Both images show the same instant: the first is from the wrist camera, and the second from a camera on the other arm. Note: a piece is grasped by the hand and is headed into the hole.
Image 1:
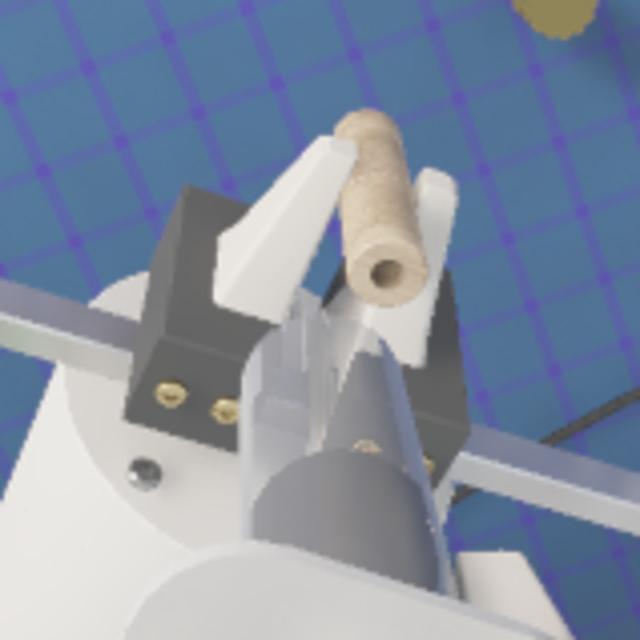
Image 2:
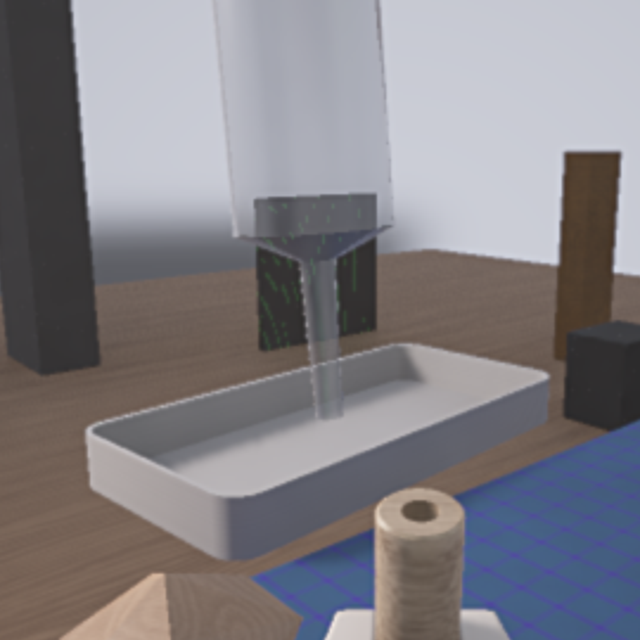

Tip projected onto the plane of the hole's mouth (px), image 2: [332, 517]
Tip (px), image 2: [329, 416]
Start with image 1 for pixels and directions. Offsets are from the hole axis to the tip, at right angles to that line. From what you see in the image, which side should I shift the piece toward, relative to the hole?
The right
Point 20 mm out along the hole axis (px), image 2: [424, 347]
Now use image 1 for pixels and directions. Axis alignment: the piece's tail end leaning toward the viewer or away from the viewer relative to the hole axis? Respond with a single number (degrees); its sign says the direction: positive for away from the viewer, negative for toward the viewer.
-12
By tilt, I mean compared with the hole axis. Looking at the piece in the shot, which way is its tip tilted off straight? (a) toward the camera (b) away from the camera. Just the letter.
b
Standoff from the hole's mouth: 12.6 mm
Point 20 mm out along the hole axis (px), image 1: [403, 371]
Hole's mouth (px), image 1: [388, 274]
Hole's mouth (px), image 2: [420, 510]
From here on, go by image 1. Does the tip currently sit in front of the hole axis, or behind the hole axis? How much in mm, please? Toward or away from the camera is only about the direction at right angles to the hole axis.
3.5 mm in front
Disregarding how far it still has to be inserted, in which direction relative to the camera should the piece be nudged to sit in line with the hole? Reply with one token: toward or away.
away
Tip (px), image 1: [313, 316]
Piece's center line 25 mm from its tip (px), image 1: [325, 414]
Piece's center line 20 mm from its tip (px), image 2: [314, 226]
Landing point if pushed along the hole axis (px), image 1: [310, 259]
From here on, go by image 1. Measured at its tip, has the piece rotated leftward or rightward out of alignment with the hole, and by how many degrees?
Leftward, 2°
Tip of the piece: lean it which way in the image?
Right
